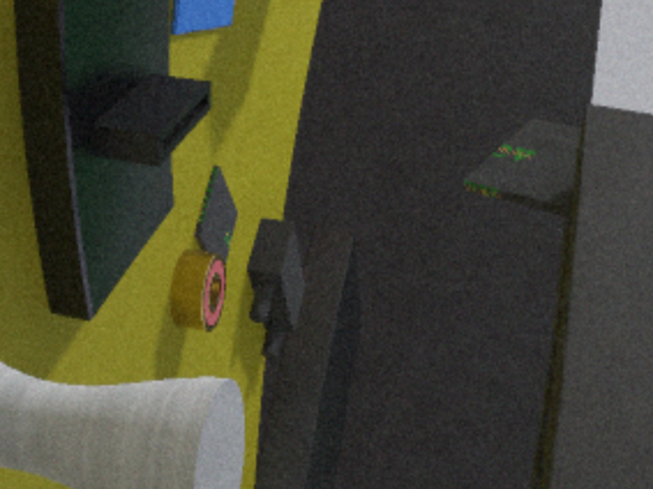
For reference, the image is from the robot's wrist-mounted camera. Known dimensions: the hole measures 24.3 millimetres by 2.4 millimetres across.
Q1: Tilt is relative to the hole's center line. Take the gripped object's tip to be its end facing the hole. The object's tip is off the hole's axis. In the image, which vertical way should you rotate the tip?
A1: Down
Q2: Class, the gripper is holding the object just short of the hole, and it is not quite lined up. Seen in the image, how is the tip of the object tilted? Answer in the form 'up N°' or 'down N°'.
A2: up 5°
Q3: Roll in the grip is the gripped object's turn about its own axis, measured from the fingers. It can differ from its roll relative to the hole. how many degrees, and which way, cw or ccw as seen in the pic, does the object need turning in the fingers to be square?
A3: 3° cw
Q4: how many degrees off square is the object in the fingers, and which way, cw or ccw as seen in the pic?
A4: 3° ccw
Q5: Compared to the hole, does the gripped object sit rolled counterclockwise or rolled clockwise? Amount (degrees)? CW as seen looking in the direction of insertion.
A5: counterclockwise, 11°
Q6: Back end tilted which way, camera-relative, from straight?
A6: Toward the camera.
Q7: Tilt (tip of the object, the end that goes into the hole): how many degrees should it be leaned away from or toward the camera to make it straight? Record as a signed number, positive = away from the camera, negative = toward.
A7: -32°
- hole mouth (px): (186, 121)
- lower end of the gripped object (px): (499, 152)
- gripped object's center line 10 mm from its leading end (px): (545, 163)
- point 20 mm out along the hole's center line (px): (282, 134)
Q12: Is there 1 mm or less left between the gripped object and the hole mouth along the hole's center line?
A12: no
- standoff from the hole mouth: 61.6 mm
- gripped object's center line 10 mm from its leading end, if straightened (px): (552, 158)
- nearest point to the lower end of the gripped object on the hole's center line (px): (498, 162)
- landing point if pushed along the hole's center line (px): (188, 110)
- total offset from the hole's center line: 2.0 mm
